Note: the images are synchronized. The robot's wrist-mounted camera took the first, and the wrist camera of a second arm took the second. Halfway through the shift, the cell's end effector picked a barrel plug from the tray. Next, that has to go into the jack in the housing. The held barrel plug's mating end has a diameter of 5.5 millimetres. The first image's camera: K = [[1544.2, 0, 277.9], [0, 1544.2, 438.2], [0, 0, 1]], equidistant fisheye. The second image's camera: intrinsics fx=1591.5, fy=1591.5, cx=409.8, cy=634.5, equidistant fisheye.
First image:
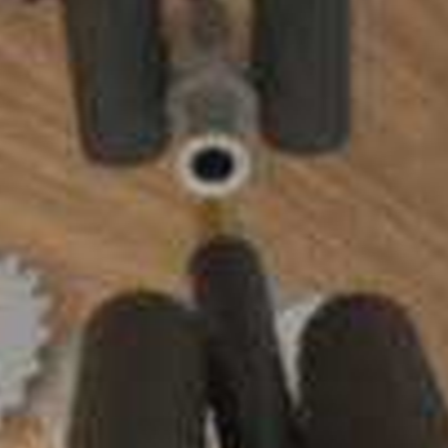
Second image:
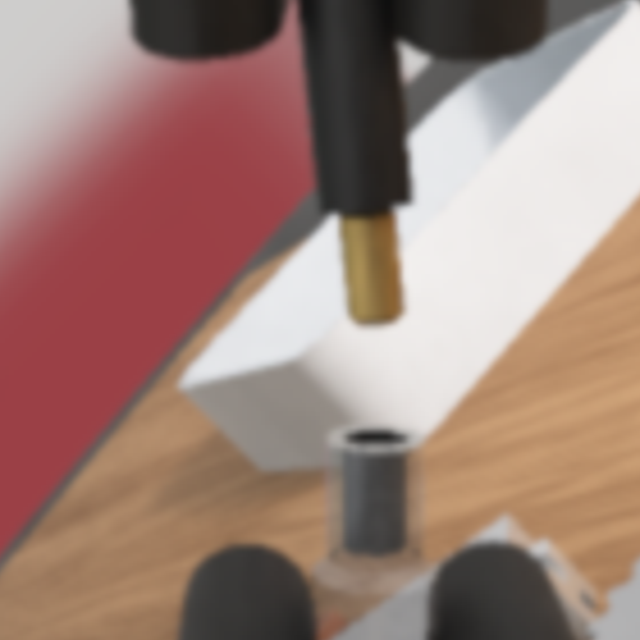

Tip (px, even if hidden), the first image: [213, 210]
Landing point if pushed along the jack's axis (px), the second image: [376, 441]
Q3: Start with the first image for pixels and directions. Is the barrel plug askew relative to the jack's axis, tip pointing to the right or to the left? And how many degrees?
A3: Left, 6°
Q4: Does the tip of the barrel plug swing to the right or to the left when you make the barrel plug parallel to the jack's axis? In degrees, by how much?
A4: Right, 6°
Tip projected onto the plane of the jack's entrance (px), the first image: [212, 157]
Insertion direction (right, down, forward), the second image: [-0.01, 0.92, 0.38]
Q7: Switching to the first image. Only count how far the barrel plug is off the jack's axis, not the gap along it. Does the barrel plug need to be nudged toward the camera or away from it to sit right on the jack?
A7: Away from it
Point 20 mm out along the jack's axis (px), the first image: [215, 261]
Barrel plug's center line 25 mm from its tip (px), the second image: [351, 56]
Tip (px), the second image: [377, 322]
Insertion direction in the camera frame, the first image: [-0.04, -0.71, 0.71]
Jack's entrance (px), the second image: [375, 438]
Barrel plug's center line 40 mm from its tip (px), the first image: [258, 440]
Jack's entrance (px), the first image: [213, 165]
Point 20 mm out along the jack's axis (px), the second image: [377, 231]
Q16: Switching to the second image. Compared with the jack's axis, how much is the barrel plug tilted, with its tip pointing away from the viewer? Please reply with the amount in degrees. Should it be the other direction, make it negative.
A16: 0
